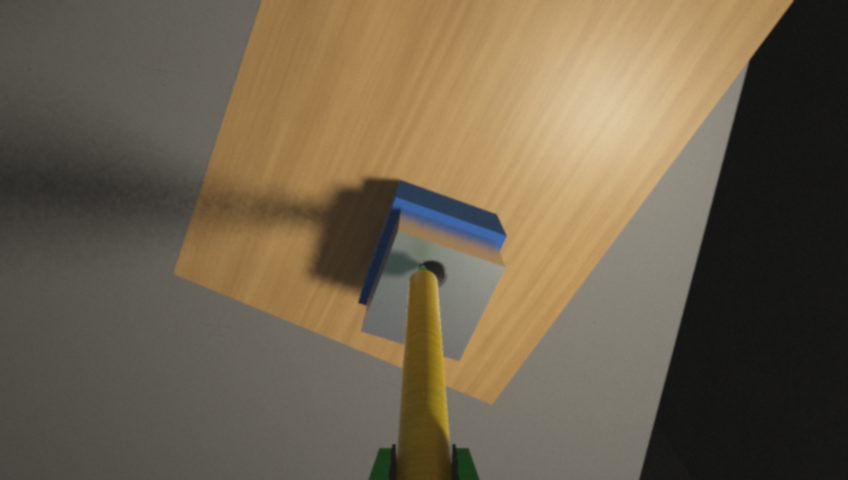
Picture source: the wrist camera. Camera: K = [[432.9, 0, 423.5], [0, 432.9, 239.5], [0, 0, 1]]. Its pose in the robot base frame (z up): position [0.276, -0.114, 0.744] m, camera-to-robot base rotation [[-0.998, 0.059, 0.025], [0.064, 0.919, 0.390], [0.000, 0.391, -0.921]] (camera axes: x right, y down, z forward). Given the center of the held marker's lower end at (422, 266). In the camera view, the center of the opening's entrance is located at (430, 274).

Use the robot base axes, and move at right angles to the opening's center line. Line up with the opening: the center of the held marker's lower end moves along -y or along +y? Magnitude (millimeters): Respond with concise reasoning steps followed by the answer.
Move right ≈ 3.9 mm, along [-1.00, 0.05, 0.00]
Move farther from the camera ≈ 5.1 mm, along [0.05, 1.00, 0.00]
y: 3.9 × 0.05 + 5.1 × 1.0 = 5.3 mm
=> +y, 5.3 mm
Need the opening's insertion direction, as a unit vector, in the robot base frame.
[0.00, 0.00, -1.00]
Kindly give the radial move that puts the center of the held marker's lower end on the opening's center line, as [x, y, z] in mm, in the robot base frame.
[-3.6, 5.3, 0.0]
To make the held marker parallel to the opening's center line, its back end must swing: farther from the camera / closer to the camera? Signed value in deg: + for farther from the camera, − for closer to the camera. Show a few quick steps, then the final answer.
If it were straight, the held marker would be seen about 27° from end-on
It's seen about 24° from end-on
Its back end leans 27 - 24 = 3° closer to the camera, so its leading end points farther from the camera
=> +3
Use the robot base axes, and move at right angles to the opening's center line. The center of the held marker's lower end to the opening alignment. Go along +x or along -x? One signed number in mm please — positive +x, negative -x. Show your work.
Move right ≈ 3.9 mm, along [-1.00, 0.05, 0.00]
Move farther from the camera ≈ 5.1 mm, along [0.05, 1.00, 0.00]
x: 3.9 × -1.0 + 5.1 × 0.05 = -3.6 mm
=> -3.6
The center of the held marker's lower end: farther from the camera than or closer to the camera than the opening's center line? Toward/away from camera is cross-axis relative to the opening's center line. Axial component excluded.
closer
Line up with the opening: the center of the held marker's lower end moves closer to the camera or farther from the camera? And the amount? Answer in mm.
farther, 5.1 mm
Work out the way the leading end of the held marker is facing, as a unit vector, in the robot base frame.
[0.01, 0.05, -1.00]
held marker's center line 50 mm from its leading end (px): (423, 318)
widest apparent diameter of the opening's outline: 28 px
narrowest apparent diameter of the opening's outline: 25 px
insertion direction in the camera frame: [0.00, -0.39, 0.92]
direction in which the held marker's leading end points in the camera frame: [0.00, -0.34, 0.94]
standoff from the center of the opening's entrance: 1.0 mm
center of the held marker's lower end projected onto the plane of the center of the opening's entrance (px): (422, 265)
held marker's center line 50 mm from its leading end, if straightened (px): (422, 323)
